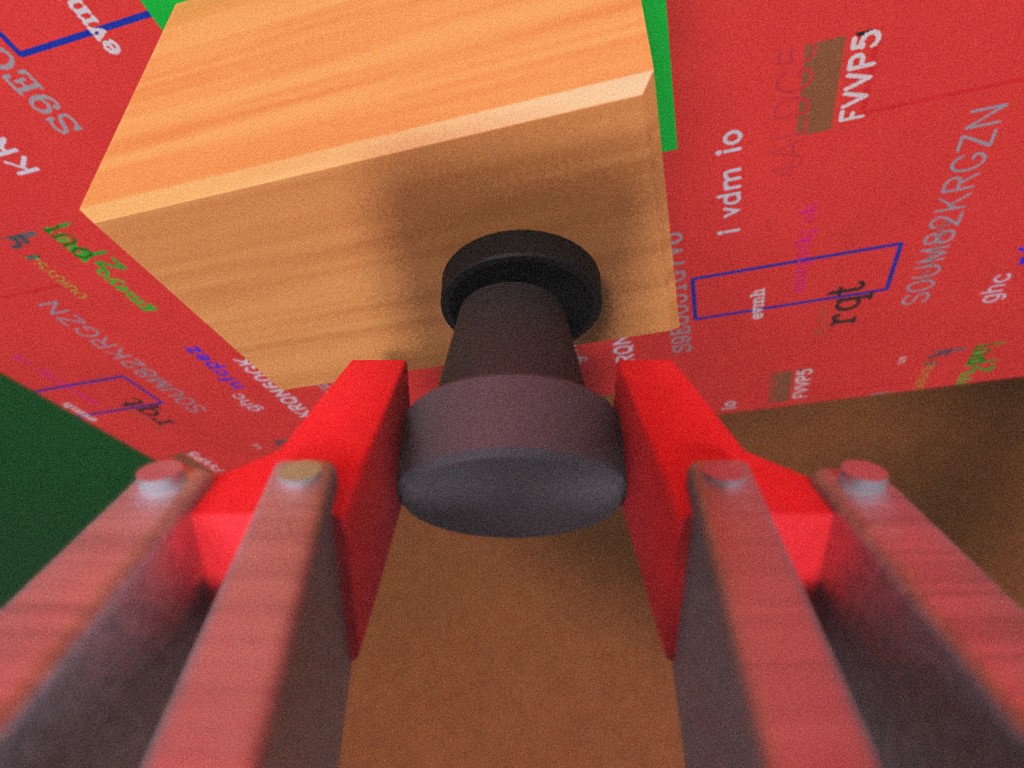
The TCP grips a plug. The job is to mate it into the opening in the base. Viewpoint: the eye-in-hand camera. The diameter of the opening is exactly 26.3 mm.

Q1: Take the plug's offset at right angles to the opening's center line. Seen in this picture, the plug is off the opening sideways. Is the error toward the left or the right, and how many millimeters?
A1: Toward the left, 1.7 mm

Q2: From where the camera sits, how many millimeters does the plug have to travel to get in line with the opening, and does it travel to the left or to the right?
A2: 1.7 mm, to the right

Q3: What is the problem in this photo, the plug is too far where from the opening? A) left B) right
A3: A
